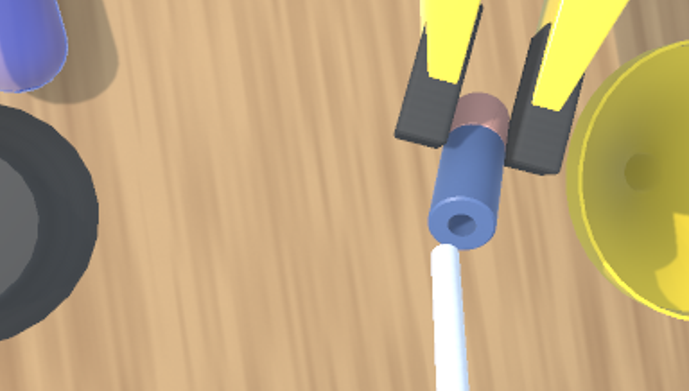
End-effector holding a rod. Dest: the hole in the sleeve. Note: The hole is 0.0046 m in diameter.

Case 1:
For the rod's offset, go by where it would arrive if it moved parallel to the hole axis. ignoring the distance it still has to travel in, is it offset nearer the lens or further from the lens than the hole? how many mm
further from the lens, 2 mm
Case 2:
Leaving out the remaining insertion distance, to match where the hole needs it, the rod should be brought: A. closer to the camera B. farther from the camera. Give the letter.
A
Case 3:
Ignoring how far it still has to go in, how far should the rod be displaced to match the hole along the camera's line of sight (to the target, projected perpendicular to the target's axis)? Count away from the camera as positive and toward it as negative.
-2 mm
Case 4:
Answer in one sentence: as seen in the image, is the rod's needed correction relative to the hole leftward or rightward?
Its needed correction is rightward.
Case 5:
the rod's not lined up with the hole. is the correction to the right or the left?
to the right
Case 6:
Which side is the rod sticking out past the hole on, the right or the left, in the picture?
left
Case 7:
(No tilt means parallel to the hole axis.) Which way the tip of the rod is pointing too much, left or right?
It points too much to the left.
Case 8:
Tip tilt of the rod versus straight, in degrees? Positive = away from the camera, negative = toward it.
+3°
